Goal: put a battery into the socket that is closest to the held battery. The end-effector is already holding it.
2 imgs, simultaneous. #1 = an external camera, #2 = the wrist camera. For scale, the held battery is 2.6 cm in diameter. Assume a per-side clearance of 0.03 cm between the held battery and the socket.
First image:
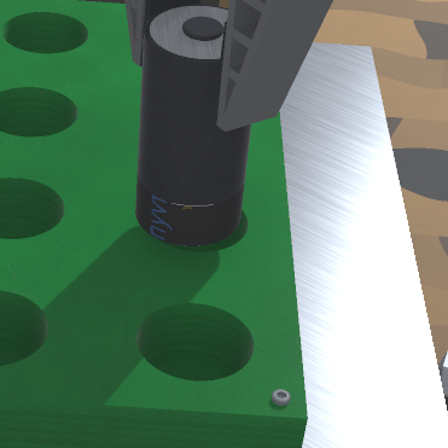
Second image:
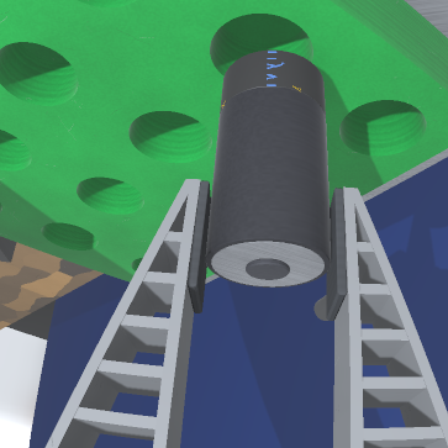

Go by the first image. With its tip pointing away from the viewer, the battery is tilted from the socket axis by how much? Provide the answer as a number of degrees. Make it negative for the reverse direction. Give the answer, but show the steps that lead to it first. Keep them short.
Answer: If it were straight, the battery would be seen about 55° from end-on
It's seen about 54° from end-on
Its rear end leans 55 - 54 = 1° toward the viewer, so its tip points away from the viewer
So: 1
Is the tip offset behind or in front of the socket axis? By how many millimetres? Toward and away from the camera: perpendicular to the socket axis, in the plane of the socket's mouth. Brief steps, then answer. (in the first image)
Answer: The first image: tip at (187, 215), socket at (195, 220)
The second image: tip at (273, 85), socket at (261, 53)
Let g be the gap along the axis, d the offset away from the first image's camera, and s the offset to the right in the first image
s ≈ -2.1 mm
In the first image it looks 1.1 mm out along the axis: 0.81 g + 0.58 d = 1.1
In the second image it looks 8.0 mm out along the axis: 0.68 g - 0.46 d - 0.57 s = 8.0
Solving: g = 5.8 mm, d = -6.2 mm
So: in front, 6.2 mm
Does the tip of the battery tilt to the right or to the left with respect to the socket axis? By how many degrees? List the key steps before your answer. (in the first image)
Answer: Tip at (187, 215)
50 mm back along its center line: (202, 31)
If it were straight, that would be at (206, 29)
The difference has a component of 3.8 px to the left
At about 4.54 px/mm, that's 3.8 / 4.54 = 0.8 mm
Its rear end leans asin(0.8 / 50) = 1° that way, so its tip points to the right
So: right, 1°
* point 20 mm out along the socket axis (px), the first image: (202, 153)
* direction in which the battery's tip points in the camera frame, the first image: [-0.04, 0.73, 0.68]
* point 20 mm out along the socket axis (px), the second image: (258, 111)
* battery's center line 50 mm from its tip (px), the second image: (267, 266)
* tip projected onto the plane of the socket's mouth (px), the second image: (274, 69)
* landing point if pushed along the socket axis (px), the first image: (185, 233)
